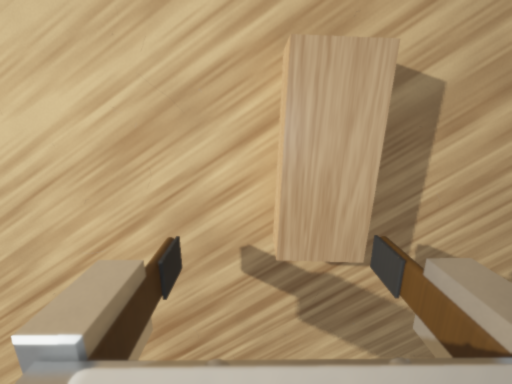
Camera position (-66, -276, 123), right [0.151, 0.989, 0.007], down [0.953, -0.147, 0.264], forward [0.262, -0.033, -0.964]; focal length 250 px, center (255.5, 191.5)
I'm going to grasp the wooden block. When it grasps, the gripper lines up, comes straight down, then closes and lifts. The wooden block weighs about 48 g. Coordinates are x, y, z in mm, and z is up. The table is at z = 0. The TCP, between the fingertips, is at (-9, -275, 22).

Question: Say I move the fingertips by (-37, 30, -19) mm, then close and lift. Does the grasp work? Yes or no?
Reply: Yes
